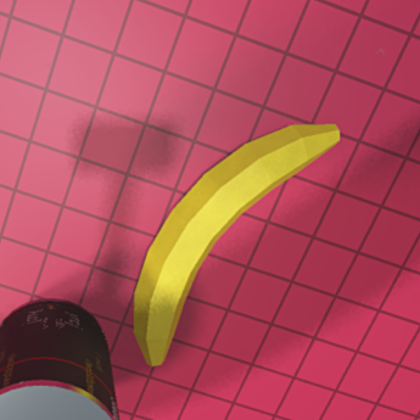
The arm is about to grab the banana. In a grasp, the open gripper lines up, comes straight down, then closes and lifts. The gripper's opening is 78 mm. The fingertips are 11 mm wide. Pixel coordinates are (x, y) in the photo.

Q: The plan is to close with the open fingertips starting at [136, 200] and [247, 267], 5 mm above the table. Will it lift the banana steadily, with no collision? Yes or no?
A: Yes
